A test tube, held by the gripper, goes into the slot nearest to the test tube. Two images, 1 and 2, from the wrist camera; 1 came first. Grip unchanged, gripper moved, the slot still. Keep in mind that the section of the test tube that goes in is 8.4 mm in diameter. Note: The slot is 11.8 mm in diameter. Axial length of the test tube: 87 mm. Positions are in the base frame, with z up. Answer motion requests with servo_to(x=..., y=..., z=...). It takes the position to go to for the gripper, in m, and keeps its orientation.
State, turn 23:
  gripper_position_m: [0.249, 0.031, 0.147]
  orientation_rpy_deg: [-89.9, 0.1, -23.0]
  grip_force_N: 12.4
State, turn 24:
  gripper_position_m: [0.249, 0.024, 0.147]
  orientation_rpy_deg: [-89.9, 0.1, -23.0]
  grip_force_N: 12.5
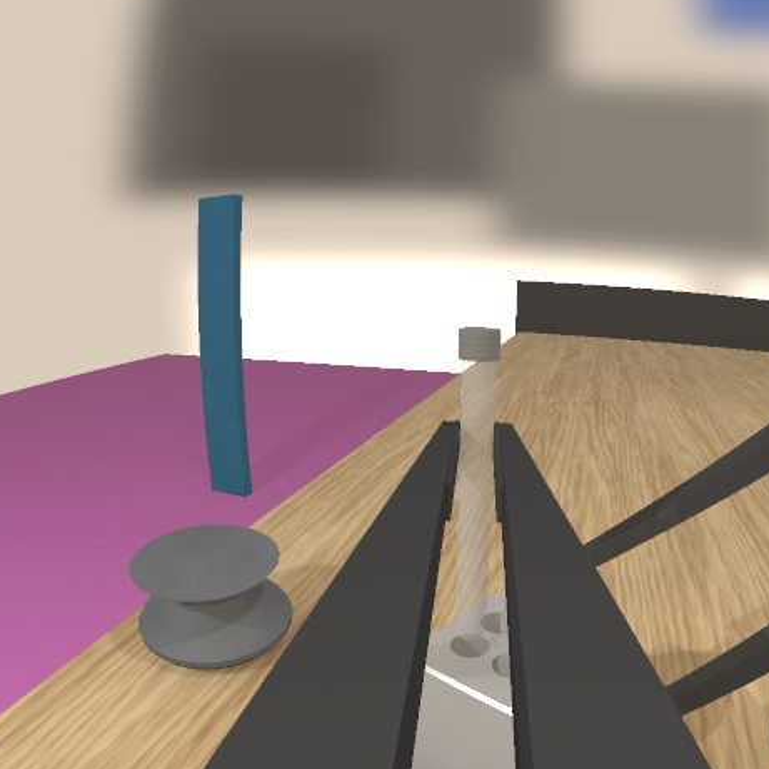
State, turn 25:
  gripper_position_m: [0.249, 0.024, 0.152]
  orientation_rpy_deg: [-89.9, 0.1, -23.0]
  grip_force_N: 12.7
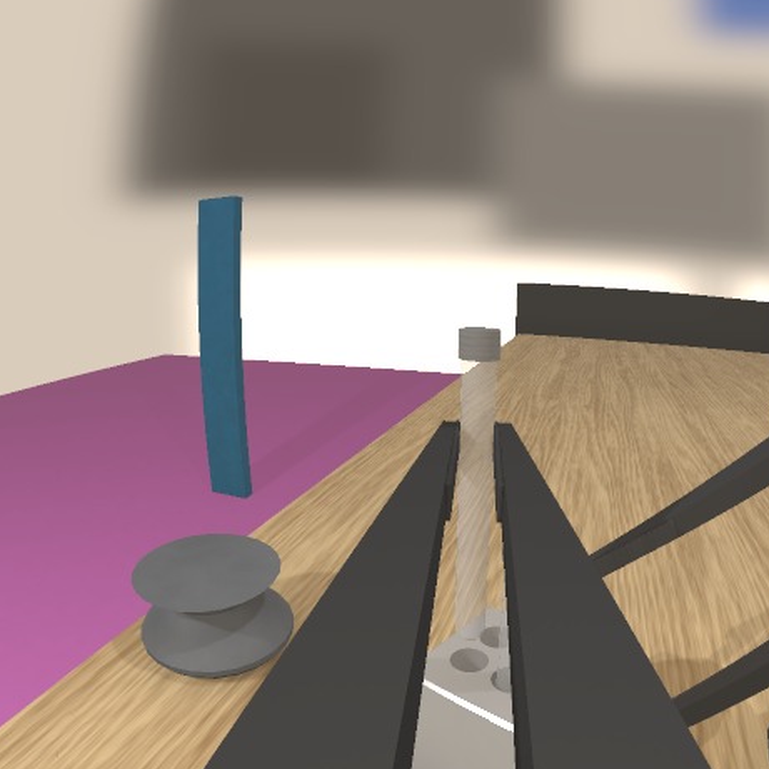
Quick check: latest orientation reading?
[-89.9, 0.1, -23.0]
